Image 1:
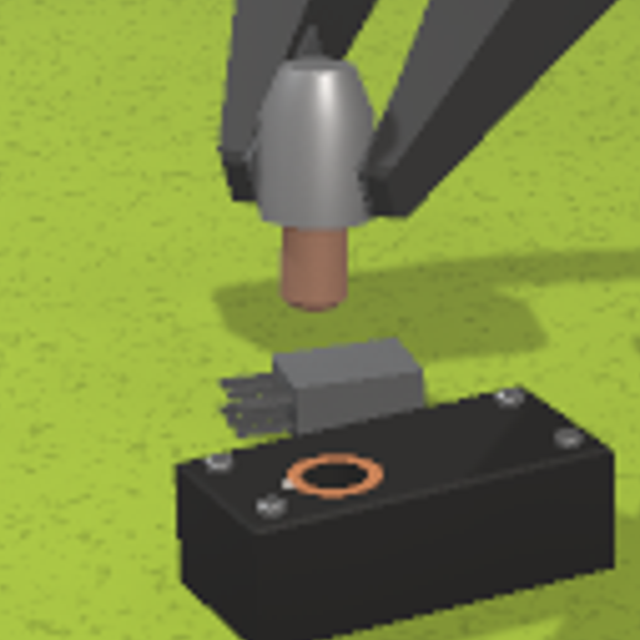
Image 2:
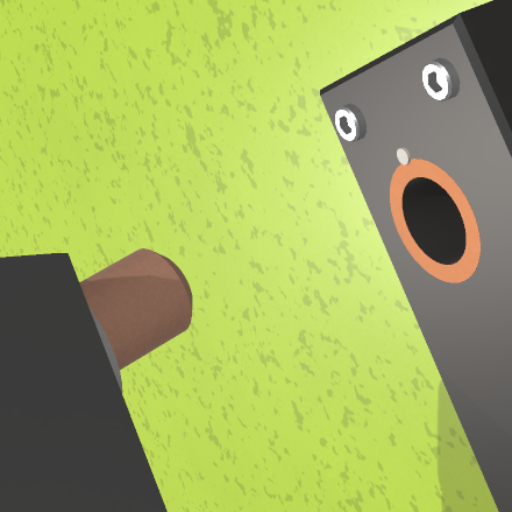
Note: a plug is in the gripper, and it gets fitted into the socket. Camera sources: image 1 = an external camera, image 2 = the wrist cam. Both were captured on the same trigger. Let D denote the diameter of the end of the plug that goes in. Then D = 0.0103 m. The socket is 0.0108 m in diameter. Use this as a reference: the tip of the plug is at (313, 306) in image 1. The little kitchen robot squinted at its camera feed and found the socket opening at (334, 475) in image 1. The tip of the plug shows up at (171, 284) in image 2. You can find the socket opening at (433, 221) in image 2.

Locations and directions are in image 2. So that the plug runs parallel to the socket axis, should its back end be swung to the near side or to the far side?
far side

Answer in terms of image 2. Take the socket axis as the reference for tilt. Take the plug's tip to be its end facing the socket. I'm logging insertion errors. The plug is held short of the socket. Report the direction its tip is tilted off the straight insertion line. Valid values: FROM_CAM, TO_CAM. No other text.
FROM_CAM

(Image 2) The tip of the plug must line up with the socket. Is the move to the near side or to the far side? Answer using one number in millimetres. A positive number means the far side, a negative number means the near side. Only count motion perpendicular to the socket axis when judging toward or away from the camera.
-4.3

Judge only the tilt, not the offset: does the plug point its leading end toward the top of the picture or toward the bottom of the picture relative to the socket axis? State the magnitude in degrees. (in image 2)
up, 6 deg

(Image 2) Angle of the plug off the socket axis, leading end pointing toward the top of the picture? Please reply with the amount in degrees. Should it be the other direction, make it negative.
6

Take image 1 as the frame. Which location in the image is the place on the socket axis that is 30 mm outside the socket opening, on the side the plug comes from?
(329, 298)

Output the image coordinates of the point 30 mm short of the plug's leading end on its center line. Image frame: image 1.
(317, 113)

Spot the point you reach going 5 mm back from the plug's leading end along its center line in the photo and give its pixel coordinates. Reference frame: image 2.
(136, 304)

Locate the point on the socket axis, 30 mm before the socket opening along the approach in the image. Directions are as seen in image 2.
(215, 316)

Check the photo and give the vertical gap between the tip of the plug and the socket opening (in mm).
31.4 mm

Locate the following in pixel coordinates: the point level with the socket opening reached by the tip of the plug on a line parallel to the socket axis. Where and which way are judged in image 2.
(395, 189)

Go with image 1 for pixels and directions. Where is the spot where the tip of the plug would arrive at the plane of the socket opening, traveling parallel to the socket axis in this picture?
(319, 492)

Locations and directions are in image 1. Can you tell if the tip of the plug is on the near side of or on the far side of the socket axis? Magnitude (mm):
near side, 6.2 mm
